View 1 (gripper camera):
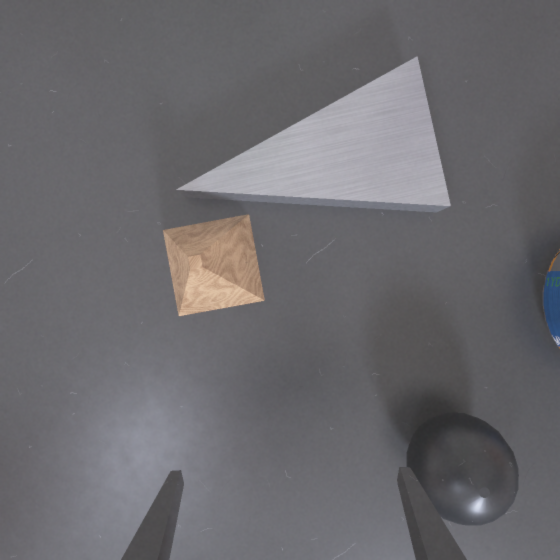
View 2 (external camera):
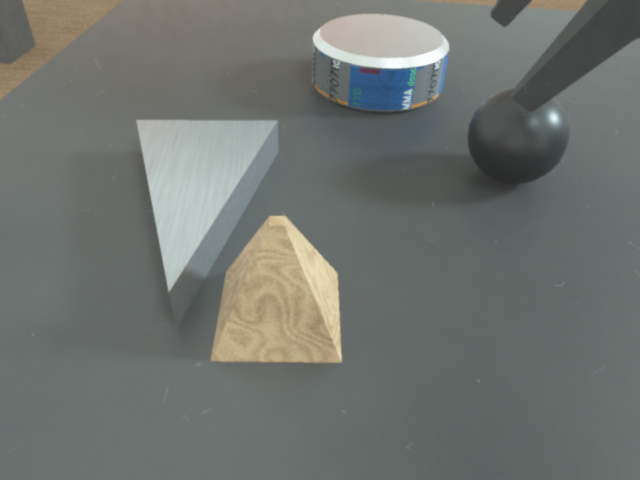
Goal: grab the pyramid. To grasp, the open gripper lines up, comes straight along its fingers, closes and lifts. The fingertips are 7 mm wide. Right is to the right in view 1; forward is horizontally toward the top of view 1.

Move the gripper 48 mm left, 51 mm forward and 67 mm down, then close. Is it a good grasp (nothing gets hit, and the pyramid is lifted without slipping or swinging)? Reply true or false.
false

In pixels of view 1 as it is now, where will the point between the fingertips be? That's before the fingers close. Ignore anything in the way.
(184, 295)

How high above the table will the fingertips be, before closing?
25 mm
